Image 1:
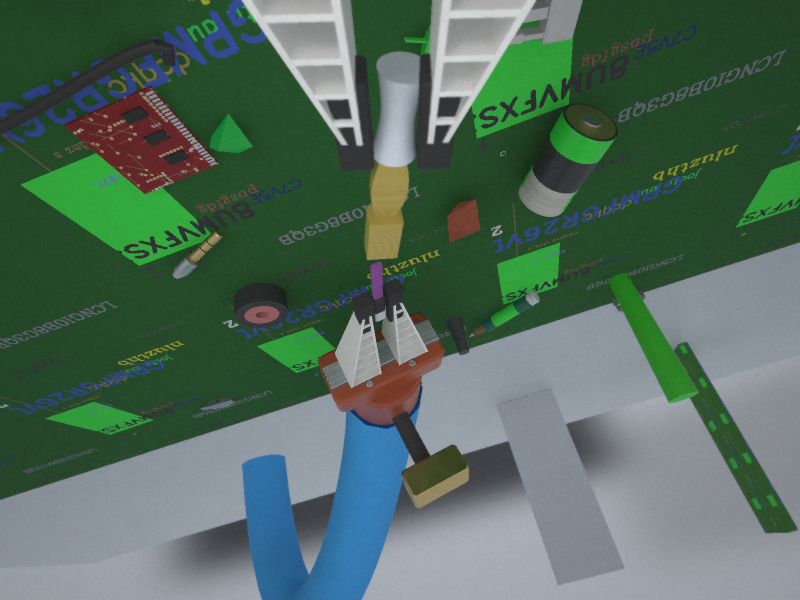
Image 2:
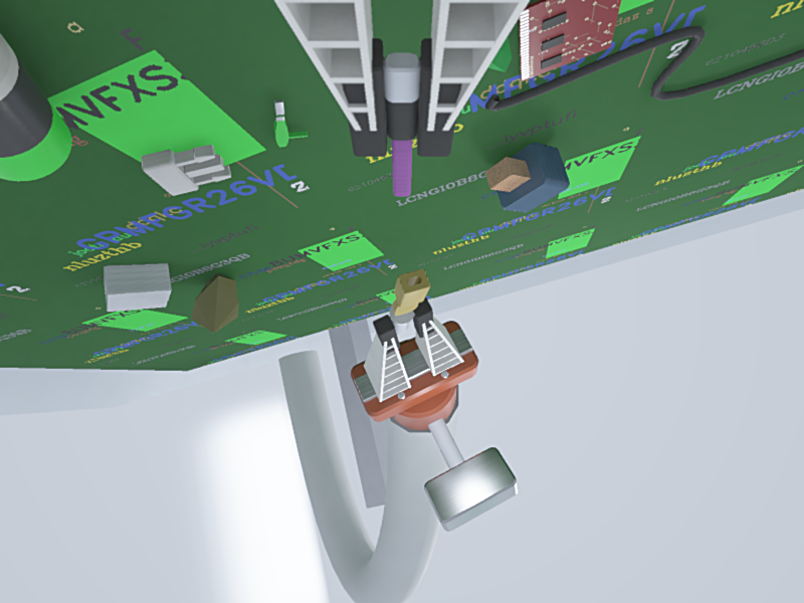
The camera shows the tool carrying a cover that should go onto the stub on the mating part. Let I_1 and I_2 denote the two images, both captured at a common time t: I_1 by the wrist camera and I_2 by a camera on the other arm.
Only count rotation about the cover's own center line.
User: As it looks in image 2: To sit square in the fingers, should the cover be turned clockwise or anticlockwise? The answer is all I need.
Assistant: Anticlockwise
